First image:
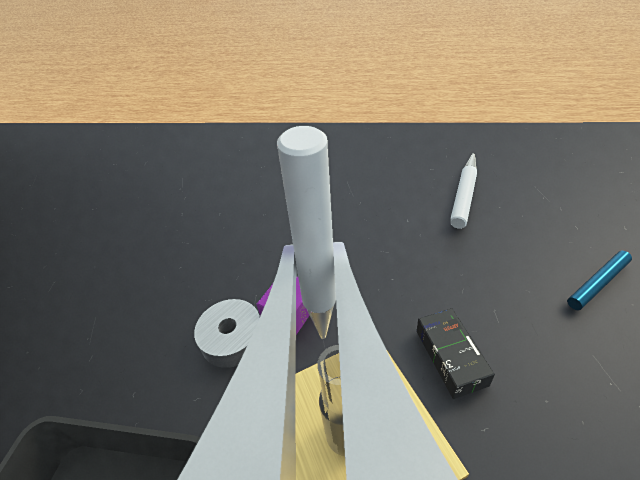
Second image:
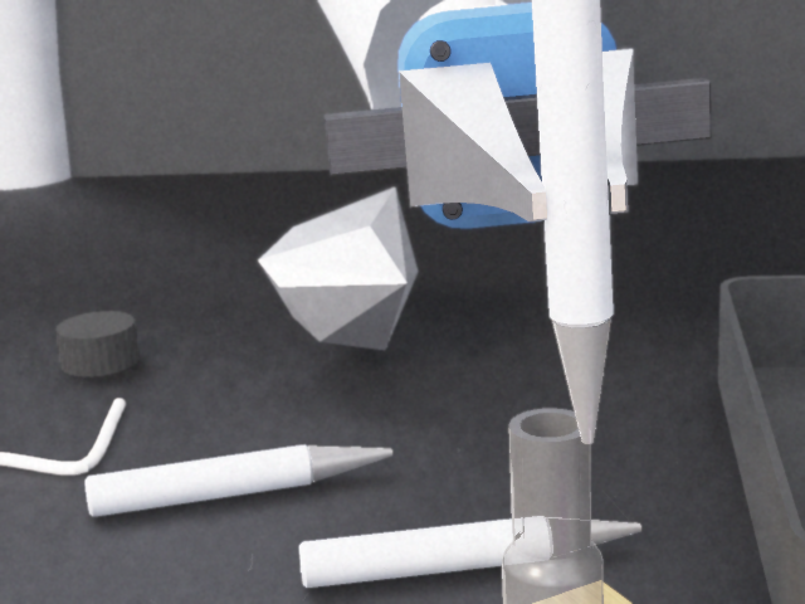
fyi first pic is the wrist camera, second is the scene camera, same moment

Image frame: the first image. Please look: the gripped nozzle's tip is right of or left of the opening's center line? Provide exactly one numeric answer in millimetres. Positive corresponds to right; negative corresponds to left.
-4.6

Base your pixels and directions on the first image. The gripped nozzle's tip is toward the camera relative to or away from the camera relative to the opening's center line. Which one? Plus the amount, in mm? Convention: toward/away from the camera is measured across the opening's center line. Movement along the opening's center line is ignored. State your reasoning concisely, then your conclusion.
The first image: tip at [323, 336], opening at [338, 364]
The second image: tip at [587, 441], opening at [549, 424]
Let g be the gap along the axis, d the offset away from the first image's camera, and s the offset to the right in the first image
s ≈ -4.6 mm
In the first image it looks 11.3 mm out along the axis: 0.47 g + 0.88 d + 0.03 s = 11.3
In the second image it looks -3.4 mm out along the axis: 0.91 g - 0.41 d - 0.1 s = -3.4
Solving: g = 1.3 mm, d = 12.3 mm
=> 12.3 mm away

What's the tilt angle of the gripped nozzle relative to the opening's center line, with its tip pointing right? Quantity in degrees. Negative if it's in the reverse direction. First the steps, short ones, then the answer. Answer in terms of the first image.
Tip at [323, 336]
50 mm back along its center line: [314, 255]
If it were straight, that would be at [309, 251]
The difference has a component of 4.0 px right
At about 3.16 px/mm, that's 4.0 / 3.16 = 1.3 mm
Its top leans asin(1.3 / 50) = 1° that way, so its tip points left
=> -1

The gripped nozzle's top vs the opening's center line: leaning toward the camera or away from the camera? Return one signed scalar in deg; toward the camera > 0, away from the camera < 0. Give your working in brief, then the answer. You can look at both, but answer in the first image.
Tip at [323, 336]
50 mm back along its center line: [314, 255]
If it were straight, that would be at [309, 251]
The difference has a component of 4.5 px toward the camera
At about 2.3 px/mm, that's 4.5 / 2.3 = 2.0 mm
Its top leans asin(2.0 / 50) = 2° that way, so its tip points away from the camera
=> 2
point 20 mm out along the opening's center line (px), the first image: [335, 336]
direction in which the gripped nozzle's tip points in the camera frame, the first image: [0.05, 0.69, 0.72]
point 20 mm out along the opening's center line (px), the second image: [547, 334]
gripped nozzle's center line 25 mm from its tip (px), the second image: [581, 322]
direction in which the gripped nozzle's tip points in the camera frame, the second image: [0.08, 0.95, 0.30]
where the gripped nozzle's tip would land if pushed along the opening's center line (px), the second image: [587, 447]
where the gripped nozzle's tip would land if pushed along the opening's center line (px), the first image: [323, 337]

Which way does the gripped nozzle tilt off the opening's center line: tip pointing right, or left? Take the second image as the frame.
right

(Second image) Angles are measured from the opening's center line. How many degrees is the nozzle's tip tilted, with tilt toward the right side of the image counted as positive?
2°

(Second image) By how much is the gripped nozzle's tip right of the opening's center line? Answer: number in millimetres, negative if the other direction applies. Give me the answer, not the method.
7.6

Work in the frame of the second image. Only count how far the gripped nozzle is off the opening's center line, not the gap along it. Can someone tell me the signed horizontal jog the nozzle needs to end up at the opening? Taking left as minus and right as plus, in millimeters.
-7.6 mm
